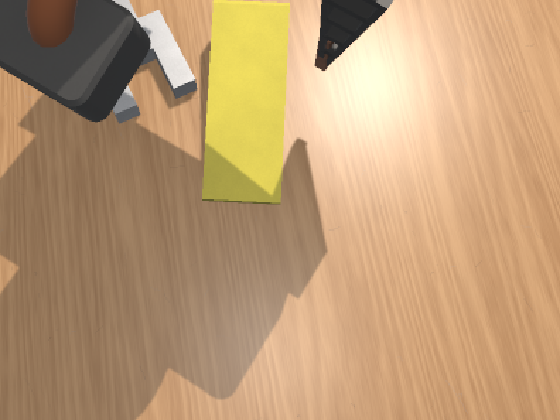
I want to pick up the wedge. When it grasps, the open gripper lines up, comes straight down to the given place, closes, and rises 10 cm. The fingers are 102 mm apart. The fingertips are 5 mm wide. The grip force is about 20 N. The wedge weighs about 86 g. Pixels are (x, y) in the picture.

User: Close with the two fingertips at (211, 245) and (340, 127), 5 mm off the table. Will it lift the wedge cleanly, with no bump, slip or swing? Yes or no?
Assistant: No
